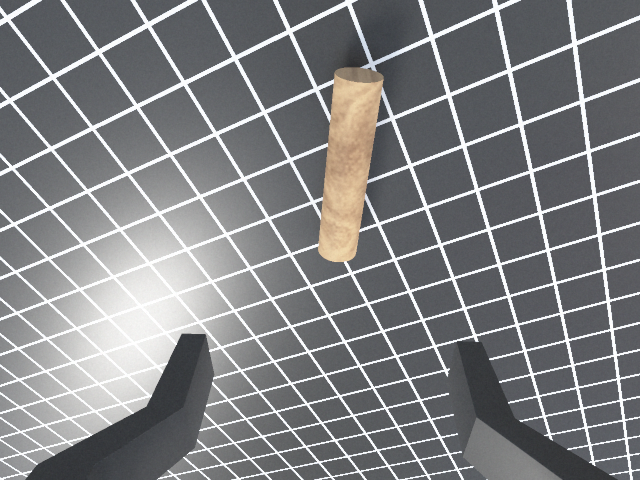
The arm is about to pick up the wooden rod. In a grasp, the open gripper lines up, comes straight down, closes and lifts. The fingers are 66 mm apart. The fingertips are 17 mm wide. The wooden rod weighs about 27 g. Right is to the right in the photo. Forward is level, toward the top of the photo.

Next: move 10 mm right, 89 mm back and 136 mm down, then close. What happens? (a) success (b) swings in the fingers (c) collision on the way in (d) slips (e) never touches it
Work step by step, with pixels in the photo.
Open fingertips: [295, 277] and [401, 280]
Their height above the table: 17 mm
Way in: clear.
Between the pads: nothing. They close 9 mm to the side of it.
Answer: e

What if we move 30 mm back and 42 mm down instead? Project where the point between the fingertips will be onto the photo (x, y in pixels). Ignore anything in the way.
[330, 324]

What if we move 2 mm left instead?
[323, 358]

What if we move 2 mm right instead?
[339, 359]
